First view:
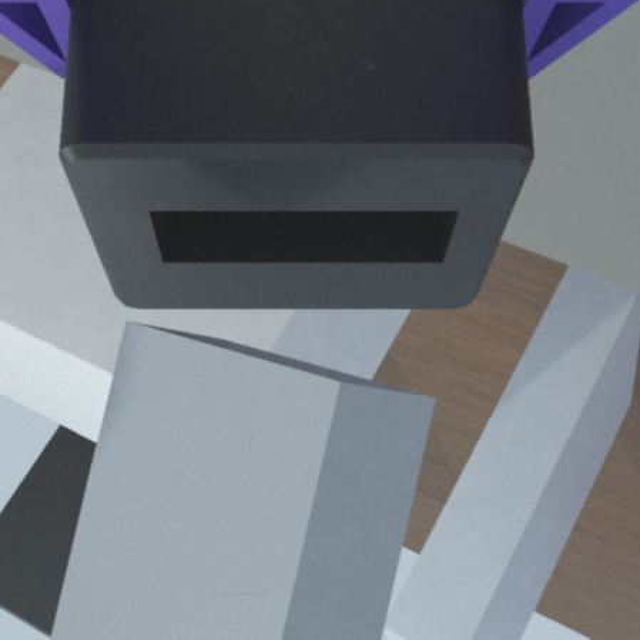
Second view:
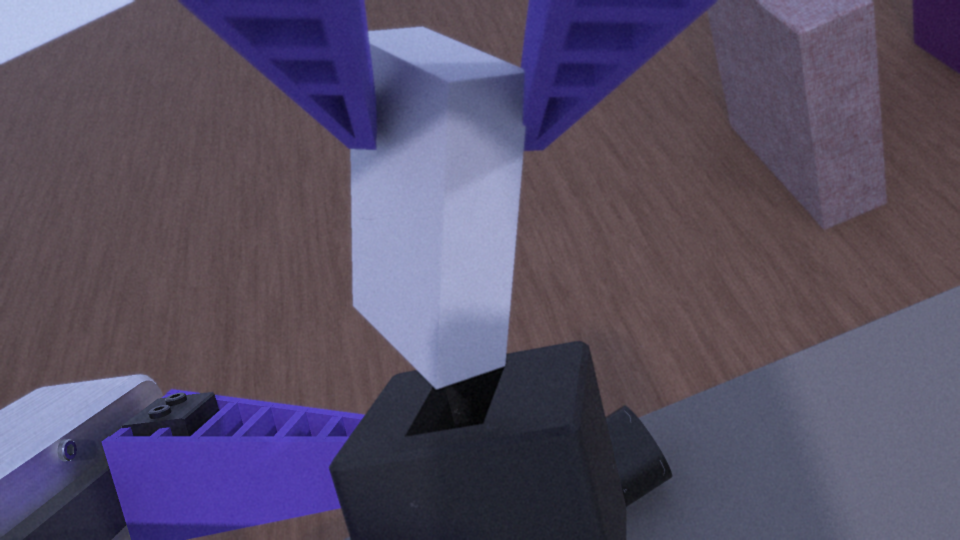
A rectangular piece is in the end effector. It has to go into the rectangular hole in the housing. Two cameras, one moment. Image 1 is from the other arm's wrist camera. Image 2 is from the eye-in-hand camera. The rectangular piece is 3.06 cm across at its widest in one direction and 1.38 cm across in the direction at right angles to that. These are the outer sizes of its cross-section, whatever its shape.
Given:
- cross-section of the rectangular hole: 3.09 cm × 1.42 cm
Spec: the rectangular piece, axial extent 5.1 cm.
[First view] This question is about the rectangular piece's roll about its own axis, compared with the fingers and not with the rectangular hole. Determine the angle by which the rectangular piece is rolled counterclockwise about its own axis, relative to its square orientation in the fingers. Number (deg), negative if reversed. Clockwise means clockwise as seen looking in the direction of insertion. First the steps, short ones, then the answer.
Across its tip, its midline runs from (175,330) to (390,390)
Square in the fingers, that would run from (130,322) to (424,394)
So it's rolled about 32° counterclockwise
Final answer: 32
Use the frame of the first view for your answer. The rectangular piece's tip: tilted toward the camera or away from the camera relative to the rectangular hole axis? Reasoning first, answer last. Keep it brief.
If it were straight, the rectangular piece would be seen about 73° from end-on
It's seen about 93° from end-on
Its back end leans 93 - 73 = 20° away from the camera, so its tip points toward the camera
Final answer: toward
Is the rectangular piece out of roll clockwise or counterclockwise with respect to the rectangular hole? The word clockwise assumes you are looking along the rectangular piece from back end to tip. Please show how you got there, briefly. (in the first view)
Across its tip, its midline runs from (175,330) to (390,390)
Matched to the rectangular hole, that would run from (123,322) to (424,392)
So it's rolled about 42° counterclockwise
Final answer: counterclockwise
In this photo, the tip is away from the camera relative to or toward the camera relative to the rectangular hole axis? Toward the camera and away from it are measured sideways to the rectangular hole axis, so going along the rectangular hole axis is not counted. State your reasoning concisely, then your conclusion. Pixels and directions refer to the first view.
The first view: tip at (273,357), rectangular hole at (303,238)
The second view: tip at (425,334), rectangular hole at (459,395)
Let g be the gap along the axis, d the offset away from the first view's camera, and s the offset to the right in the first view
s ≈ -3.0 mm
In the first view it looks 11.8 mm out along the axis: 0.92 g + 0.38 d = 11.8
In the second view it looks -3.2 mm across the axis (right is positive): 0.96 d + 0.28 s = -3.2
Solving: g = 13.8 mm, d = -2.5 mm
Final answer: toward
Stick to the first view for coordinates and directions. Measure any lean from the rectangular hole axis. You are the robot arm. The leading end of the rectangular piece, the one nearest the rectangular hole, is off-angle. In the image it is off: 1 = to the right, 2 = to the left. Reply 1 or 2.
1
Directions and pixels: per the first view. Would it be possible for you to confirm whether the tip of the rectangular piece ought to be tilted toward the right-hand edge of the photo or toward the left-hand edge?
It ought to be tilted toward the left-hand edge.
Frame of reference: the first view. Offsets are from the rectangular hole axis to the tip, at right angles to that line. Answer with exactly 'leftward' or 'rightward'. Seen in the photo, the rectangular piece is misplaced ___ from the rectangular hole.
leftward
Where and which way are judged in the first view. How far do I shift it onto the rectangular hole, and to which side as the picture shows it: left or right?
3.0 mm to the right
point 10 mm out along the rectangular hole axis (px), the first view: (303,328)
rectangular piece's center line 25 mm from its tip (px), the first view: (215,606)
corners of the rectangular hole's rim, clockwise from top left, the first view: (148,210), (459,210), (443,262), (162,262)
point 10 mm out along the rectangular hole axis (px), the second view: (446,345)
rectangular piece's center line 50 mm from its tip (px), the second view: (434,58)
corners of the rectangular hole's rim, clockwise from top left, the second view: (440,372), (507,360), (483,424), (404,437)
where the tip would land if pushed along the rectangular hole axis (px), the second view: (444,404)
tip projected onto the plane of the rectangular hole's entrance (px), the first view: (274,228)
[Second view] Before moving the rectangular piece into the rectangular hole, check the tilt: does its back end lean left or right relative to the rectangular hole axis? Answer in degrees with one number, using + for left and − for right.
-14
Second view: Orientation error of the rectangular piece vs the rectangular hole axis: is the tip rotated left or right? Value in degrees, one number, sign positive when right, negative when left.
-14
